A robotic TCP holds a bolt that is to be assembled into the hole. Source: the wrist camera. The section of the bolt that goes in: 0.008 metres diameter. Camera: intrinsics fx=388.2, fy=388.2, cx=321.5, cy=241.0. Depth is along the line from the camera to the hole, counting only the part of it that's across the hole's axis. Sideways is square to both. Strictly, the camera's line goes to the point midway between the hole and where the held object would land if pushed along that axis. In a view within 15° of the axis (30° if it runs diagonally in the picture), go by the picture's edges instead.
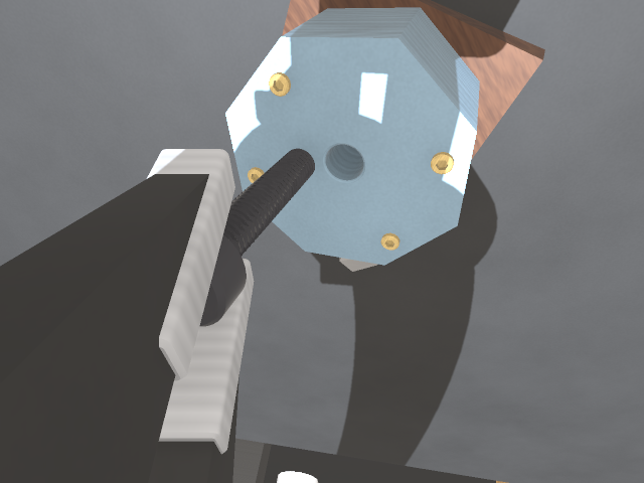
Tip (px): (300, 163)
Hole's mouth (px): (343, 164)
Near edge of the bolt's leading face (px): (307, 151)
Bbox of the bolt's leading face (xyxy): [285, 148, 315, 178]
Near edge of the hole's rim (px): (354, 149)
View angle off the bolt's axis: 30°
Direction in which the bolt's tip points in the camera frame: [0.31, -0.52, 0.80]
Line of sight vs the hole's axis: 32°
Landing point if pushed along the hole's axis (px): (304, 158)
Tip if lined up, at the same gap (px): (340, 169)
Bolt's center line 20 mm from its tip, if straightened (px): (265, 210)

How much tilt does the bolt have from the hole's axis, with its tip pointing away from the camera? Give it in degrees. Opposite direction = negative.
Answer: 6

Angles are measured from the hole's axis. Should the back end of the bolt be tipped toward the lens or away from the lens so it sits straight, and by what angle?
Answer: Away from the lens, 6°

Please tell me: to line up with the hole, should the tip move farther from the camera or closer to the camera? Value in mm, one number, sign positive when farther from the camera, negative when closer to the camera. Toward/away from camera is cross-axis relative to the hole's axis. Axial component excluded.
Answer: -5.0

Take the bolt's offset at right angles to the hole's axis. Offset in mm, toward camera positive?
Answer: -5.0 mm

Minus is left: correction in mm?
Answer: 8.7 mm

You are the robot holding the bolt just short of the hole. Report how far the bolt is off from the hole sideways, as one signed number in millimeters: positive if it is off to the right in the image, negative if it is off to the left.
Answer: -8.7 mm
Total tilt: 7°
